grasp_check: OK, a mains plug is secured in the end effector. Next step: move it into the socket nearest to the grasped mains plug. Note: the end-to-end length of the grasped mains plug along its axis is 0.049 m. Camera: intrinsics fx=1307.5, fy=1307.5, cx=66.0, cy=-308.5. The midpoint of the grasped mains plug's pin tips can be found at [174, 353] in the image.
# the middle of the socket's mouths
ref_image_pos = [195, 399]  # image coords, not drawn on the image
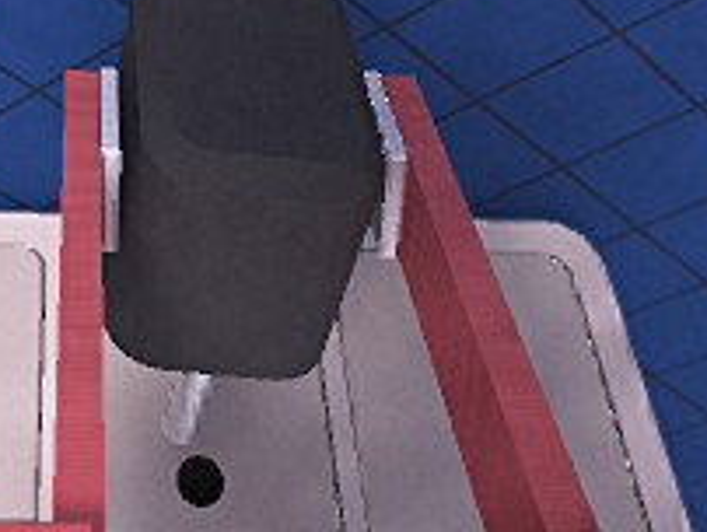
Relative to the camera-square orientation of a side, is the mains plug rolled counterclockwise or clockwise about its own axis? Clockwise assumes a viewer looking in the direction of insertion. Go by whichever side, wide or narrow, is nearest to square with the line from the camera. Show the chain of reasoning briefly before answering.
Across its leading end, its midline runs from [157, 351] to [191, 355]
Square to the camera, that would run from [158, 347] to [191, 359]
So it's rolled about 17° counterclockwise
So: Counterclockwise

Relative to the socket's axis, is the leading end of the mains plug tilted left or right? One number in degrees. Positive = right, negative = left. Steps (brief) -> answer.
Leading end at [174, 353]
30 mm back along its center line: [221, 182]
If it were straight, that would be at [188, 216]
The difference has a component of 29.6 px right
At about 9.22 px/mm, that's 29.6 / 9.22 = 3.2 mm
Its back end leans asin(3.2 / 30) = 6° that way, so its leading end points left
So: -6

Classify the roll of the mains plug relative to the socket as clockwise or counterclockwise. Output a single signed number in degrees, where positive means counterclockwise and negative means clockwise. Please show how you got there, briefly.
Across its leading end, its midline runs from [157, 351] to [191, 355]
Matched to the socket, that would run from [157, 351] to [191, 355]
So it's rolled about 0°
So: 0

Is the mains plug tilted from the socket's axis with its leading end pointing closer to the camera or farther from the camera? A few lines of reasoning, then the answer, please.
If it were straight, the mains plug would be seen about 27° from end-on
It's seen about 37° from end-on
Its back end leans 37 - 27 = 10° farther from the camera, so its leading end points closer to the camera
So: Closer

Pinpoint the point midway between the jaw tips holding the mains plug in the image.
[236, 116]

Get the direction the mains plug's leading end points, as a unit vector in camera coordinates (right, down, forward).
[-0.14, 0.87, 0.47]

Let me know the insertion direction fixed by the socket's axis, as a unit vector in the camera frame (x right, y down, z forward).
[0.00, 0.80, 0.60]

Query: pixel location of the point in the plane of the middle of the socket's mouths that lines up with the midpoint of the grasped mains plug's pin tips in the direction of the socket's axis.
[171, 389]

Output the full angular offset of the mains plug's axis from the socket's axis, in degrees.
12
